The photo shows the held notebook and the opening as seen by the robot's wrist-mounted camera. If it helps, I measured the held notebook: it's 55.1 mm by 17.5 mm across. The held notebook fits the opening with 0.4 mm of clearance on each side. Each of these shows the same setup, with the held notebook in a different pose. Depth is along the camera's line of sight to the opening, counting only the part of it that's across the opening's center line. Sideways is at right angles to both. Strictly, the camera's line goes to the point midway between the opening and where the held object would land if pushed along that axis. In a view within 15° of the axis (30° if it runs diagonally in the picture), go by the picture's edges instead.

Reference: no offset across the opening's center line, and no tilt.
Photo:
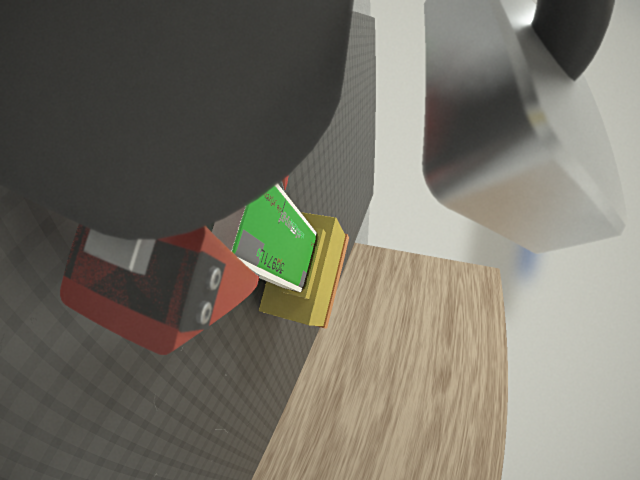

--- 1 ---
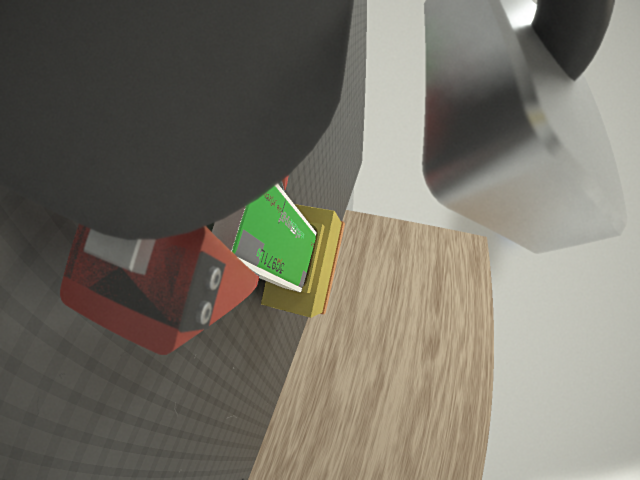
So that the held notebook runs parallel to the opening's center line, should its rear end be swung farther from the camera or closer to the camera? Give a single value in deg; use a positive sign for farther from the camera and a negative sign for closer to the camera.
-5

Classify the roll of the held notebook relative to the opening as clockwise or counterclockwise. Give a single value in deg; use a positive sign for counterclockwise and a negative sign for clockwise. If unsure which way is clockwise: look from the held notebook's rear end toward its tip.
0

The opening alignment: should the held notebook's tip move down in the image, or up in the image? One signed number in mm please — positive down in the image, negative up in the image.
-3.6

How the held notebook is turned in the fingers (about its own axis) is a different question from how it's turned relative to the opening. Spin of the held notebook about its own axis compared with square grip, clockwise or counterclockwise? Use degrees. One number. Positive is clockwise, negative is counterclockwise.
0
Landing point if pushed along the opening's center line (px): [302, 260]
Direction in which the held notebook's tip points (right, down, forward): [0.24, 0.29, 0.93]

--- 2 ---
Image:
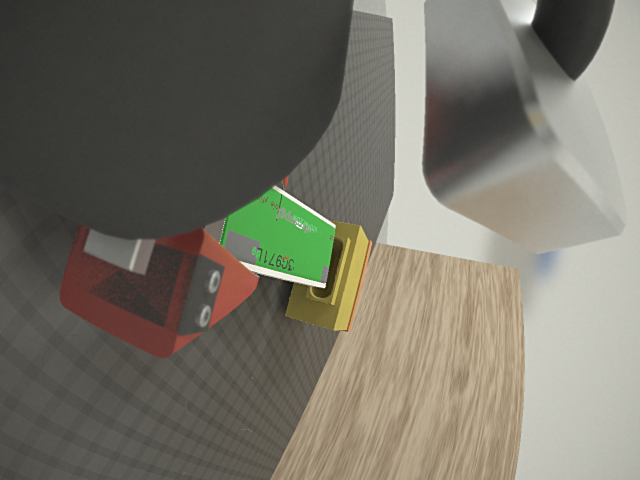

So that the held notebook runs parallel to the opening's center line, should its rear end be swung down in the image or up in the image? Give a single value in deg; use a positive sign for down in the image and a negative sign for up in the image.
-1

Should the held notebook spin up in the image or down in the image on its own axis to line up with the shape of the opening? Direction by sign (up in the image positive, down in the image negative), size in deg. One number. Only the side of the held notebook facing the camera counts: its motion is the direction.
-4

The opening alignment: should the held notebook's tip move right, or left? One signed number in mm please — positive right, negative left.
-1.7

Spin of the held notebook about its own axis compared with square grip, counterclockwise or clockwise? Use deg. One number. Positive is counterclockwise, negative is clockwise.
2
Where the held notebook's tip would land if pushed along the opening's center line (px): [328, 259]
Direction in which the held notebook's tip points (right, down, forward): [0.48, 0.25, 0.84]

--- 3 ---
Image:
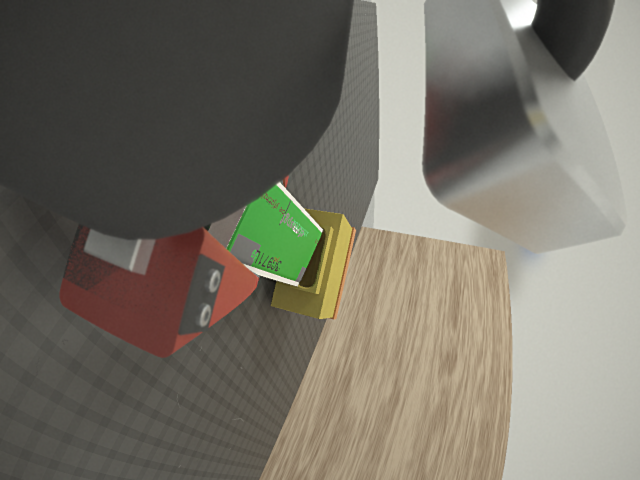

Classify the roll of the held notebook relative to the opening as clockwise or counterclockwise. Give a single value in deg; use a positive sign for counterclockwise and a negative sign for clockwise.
-11

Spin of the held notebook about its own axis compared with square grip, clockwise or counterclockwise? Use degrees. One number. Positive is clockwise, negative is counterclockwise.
11
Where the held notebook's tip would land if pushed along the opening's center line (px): [307, 256]
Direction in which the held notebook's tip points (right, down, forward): [0.26, 0.24, 0.94]

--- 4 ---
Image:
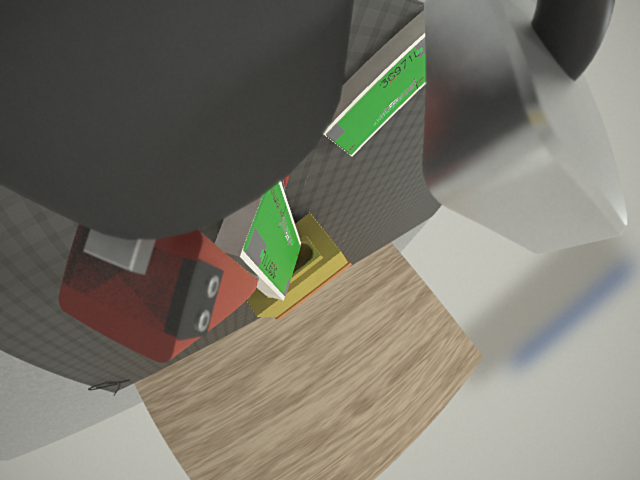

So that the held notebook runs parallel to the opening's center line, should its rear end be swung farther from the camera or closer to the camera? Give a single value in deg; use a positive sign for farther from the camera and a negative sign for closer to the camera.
5

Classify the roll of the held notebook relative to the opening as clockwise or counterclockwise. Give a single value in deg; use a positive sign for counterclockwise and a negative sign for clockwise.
40

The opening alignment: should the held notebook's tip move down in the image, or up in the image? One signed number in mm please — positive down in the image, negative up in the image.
-2.6

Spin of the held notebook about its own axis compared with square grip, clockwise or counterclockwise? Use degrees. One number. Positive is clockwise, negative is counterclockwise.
0
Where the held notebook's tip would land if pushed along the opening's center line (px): [287, 270]
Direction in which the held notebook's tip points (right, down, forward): [0.06, 0.37, 0.93]

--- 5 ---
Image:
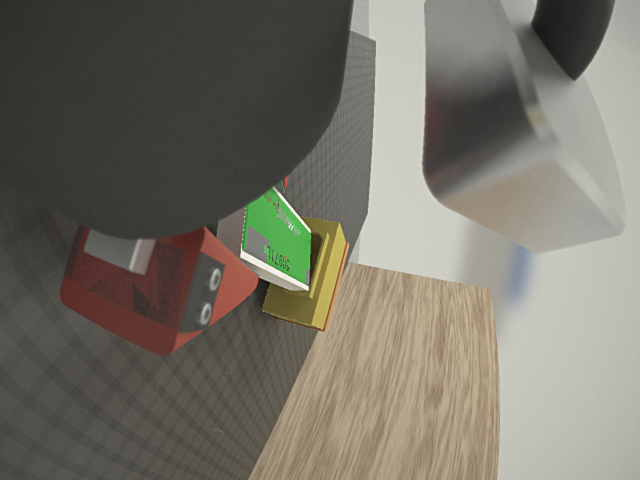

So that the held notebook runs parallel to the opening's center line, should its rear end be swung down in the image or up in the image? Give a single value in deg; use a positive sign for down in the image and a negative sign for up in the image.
-5

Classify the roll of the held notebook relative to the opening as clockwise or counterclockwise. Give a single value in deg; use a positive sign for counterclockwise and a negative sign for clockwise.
13

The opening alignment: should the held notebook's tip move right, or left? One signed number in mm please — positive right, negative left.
1.6

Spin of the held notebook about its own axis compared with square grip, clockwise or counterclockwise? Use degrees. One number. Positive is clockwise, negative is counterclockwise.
-13
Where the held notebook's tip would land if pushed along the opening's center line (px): [303, 263]
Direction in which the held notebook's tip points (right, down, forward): [0.24, 0.29, 0.93]

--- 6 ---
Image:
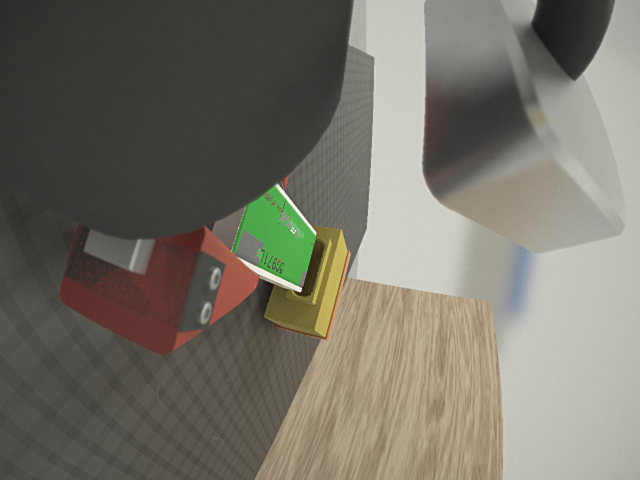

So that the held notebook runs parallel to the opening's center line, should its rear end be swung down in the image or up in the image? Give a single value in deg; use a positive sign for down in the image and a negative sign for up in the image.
-8

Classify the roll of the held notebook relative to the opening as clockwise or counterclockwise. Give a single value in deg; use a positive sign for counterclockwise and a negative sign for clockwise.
-1

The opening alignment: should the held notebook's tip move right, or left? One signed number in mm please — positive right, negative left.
3.6

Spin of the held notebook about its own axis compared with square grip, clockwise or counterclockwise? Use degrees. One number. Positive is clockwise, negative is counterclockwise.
0
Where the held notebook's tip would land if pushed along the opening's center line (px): [304, 265]
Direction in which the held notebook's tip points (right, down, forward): [0.24, 0.29, 0.93]

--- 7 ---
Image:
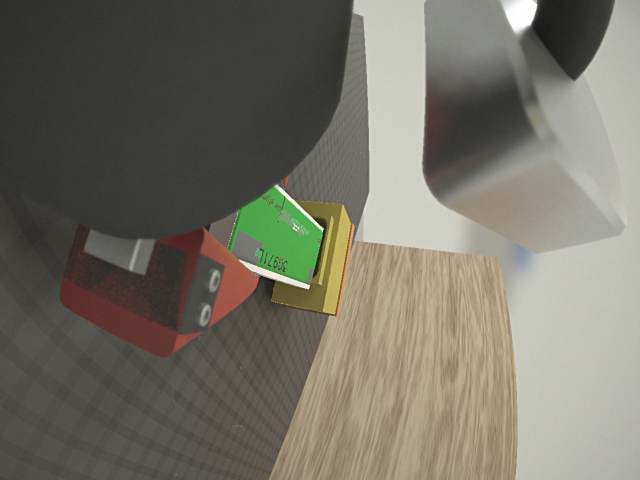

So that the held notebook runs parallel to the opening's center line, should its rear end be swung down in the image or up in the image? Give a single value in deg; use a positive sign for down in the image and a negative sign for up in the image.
-1

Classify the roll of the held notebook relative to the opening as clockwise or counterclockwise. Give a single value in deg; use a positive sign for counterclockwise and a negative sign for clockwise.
-3

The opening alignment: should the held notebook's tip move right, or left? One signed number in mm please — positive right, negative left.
2.1

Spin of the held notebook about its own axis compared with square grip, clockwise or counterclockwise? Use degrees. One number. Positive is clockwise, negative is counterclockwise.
0
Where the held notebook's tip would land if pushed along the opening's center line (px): [309, 257]
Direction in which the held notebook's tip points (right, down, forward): [0.32, 0.26, 0.91]
